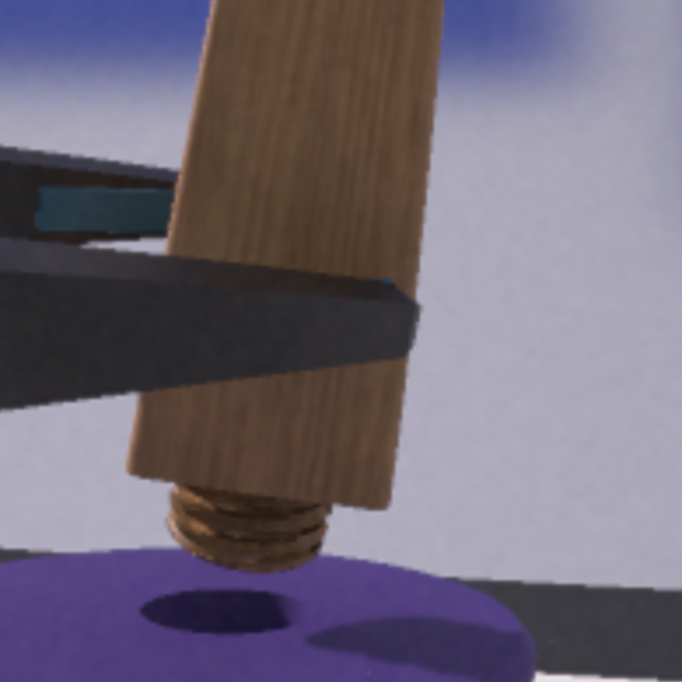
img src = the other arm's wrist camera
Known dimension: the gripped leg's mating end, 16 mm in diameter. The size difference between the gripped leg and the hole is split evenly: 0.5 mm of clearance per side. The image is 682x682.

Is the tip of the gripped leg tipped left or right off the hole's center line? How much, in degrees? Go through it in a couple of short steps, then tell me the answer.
Tip at (244,535)
50 mm back along its center line: (322,16)
If it were straight, that would be at (245,21)
The difference has a component of 72.0 px right
At about 11.07 px/mm, that's 72.0 / 11.07 = 6.5 mm
Its rear end leans asin(6.5 / 50) = 7° that way, so its tip points left
Final answer: left, 7°
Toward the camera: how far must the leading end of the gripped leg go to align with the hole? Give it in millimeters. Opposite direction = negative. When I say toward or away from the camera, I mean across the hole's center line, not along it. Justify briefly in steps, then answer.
Tip at (244,535), hole at (226,610)
Gap along the axis ≈ 7.4 mm
Pushed straight in, it lands at (244,608)
Its miss has a component of 1.6 px away from the camera
Scale that way ≈ 2.65 px/mm
Offset = 1.6 / 2.65 = 0.6 mm
Final answer: 0.6
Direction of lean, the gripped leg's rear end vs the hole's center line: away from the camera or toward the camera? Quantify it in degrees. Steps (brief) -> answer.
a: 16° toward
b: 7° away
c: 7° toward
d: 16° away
If it were straight, the gripped leg would be seen about 78° from end-on
It's seen about 62° from end-on
Its rear end leans 78 - 62 = 16° toward the camera, so its tip points away from the camera
Final answer: a
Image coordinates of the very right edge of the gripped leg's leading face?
(317,544)
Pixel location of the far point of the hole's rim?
(227,588)
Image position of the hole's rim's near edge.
(225,634)
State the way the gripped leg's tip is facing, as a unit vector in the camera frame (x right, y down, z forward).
[-0.11, 0.89, 0.44]
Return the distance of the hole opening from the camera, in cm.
12.3 cm
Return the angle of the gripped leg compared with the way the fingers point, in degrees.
90°
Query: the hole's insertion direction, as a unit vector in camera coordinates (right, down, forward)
[0.00, 0.99, 0.16]
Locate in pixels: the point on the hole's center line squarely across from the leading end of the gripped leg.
(227,536)
